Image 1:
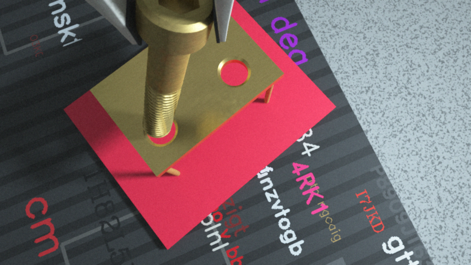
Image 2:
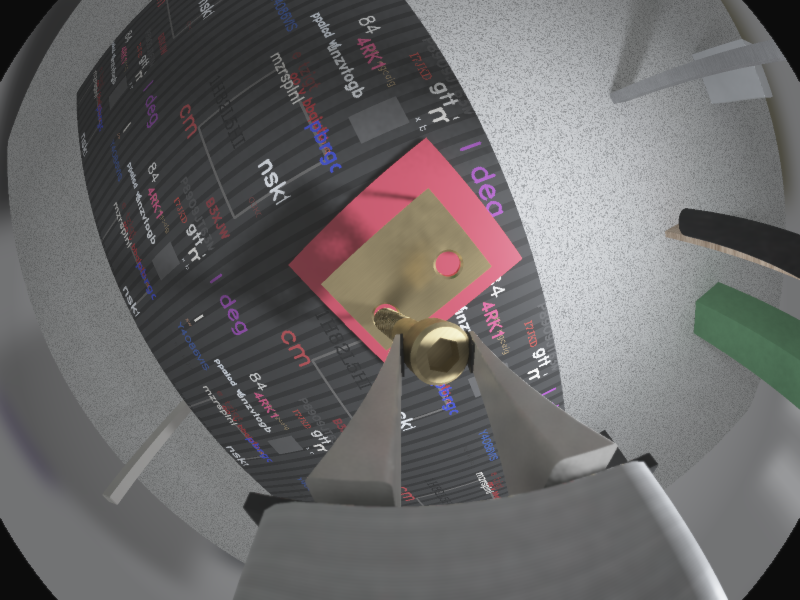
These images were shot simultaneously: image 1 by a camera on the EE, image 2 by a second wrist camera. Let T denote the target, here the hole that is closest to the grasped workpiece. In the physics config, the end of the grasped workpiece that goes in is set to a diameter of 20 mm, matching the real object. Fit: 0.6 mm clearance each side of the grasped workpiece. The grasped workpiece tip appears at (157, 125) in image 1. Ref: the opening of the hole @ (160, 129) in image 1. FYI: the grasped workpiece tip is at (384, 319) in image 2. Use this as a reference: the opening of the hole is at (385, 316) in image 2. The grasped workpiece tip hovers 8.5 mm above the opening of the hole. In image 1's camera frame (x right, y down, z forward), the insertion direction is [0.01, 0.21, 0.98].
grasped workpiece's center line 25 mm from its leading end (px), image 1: (159, 108)
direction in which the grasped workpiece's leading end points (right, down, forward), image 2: [-0.28, -0.08, 0.96]
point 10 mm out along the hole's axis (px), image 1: (156, 126)
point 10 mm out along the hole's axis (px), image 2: (385, 320)
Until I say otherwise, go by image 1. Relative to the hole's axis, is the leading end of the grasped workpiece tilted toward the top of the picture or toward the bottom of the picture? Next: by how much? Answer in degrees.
13° down
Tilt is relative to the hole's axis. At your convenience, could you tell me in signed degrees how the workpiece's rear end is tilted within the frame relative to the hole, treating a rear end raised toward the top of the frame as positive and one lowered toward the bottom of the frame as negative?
+13°
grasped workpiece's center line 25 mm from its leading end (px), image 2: (392, 324)
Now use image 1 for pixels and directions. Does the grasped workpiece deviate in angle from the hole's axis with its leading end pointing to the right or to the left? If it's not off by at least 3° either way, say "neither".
left
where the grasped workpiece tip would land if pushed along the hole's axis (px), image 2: (385, 315)
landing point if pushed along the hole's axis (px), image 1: (160, 128)
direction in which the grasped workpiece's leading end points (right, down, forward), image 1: [-0.29, 0.41, 0.87]
